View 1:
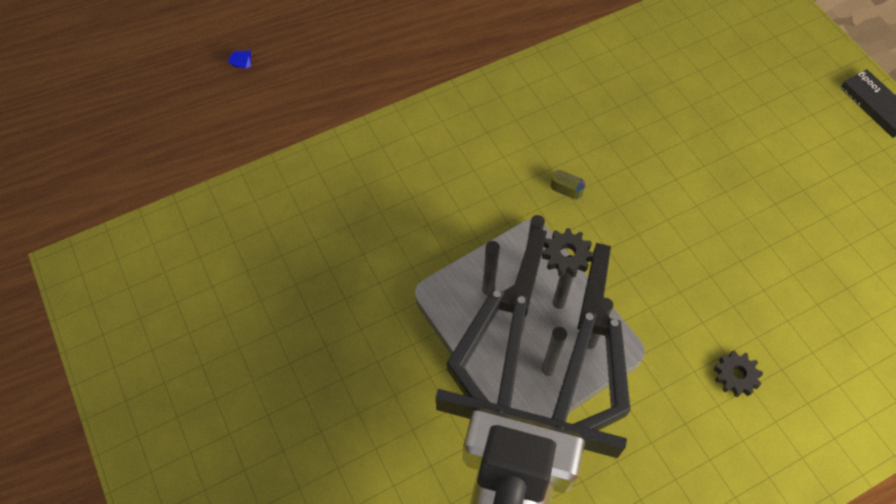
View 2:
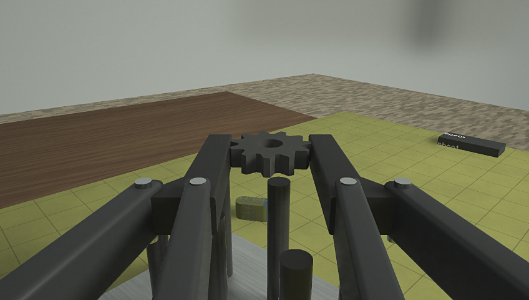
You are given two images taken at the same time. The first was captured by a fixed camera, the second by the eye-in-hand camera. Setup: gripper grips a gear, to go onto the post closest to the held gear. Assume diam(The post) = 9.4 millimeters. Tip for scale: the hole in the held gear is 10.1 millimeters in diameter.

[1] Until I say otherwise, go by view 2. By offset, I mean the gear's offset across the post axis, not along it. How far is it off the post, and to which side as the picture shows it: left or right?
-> 3.6 mm to the left

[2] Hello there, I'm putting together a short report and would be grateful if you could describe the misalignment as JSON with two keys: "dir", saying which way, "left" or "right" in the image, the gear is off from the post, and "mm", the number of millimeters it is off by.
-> {"dir": "left", "mm": 3.6}

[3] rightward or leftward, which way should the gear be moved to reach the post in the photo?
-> rightward

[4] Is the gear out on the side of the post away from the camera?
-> No
